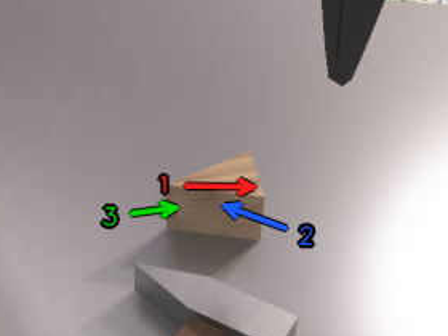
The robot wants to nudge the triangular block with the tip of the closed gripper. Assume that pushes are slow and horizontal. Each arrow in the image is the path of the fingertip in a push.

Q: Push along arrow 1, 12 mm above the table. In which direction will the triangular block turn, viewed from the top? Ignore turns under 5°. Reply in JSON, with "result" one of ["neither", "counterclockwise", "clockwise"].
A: {"result": "clockwise"}
